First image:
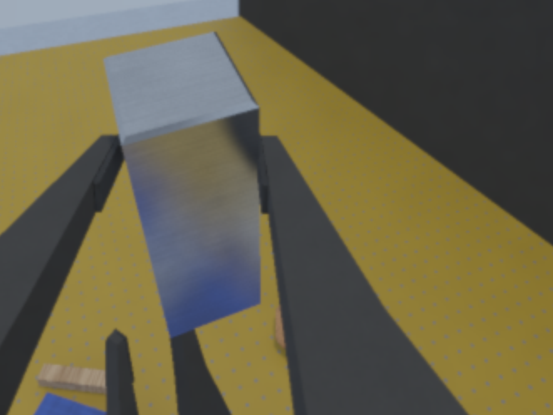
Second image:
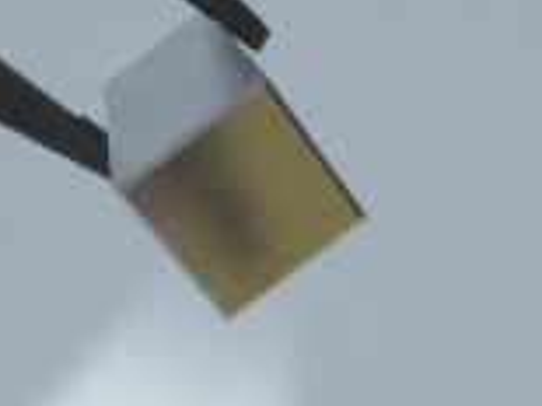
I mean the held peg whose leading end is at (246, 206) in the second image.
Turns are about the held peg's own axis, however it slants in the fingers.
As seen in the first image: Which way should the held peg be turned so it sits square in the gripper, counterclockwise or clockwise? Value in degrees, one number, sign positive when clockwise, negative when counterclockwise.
19.3
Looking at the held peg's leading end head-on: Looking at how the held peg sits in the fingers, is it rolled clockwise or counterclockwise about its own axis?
clockwise
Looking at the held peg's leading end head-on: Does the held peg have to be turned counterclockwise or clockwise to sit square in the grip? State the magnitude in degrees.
19.3 degrees counterclockwise
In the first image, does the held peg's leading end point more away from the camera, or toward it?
away
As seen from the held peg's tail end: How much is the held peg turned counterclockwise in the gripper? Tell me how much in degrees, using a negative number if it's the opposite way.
19.3
